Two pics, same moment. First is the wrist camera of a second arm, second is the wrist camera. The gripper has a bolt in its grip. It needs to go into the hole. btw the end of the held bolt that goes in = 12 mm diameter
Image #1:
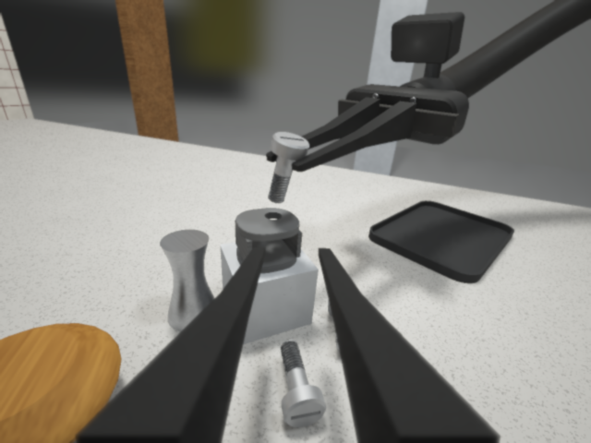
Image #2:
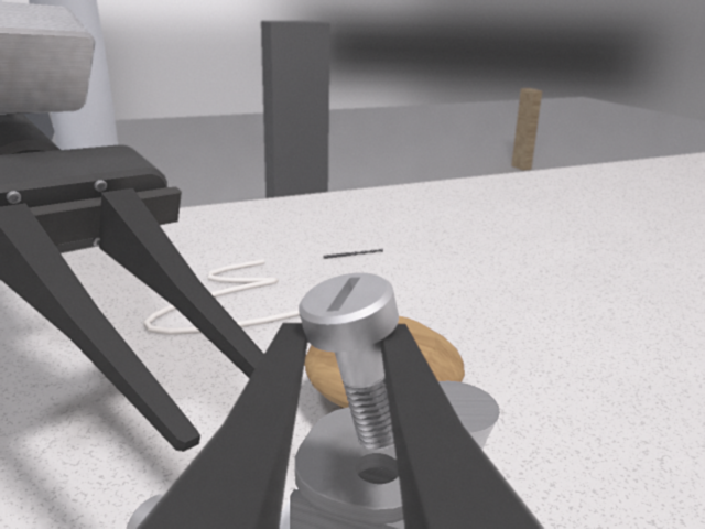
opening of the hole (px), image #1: [273, 215]
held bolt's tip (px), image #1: [275, 199]
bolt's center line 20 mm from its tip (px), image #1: [282, 173]
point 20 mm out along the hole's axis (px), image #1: [274, 188]
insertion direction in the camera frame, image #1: [-0.07, 0.90, 0.44]
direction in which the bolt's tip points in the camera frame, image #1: [-0.26, 0.79, 0.55]
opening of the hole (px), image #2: [378, 468]
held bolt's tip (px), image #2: [380, 436]
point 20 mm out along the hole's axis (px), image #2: [381, 406]
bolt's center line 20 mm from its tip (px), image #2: [364, 374]
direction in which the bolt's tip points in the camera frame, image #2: [0.21, 0.88, 0.42]
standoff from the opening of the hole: 12.0 mm
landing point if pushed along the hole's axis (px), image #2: [378, 472]
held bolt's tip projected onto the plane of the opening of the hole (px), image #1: [275, 215]
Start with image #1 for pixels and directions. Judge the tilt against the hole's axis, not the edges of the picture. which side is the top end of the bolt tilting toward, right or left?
right
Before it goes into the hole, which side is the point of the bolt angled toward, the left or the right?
It's angled toward the left.
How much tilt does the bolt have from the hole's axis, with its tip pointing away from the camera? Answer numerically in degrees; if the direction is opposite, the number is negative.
9
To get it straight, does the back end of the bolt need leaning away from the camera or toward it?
Away from the camera
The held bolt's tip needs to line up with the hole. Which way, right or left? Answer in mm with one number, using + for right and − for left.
-1.2
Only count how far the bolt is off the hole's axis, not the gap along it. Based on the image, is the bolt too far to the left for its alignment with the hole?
No
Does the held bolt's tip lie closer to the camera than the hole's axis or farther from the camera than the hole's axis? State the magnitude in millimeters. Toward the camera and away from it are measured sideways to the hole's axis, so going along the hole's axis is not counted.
1.2 mm farther
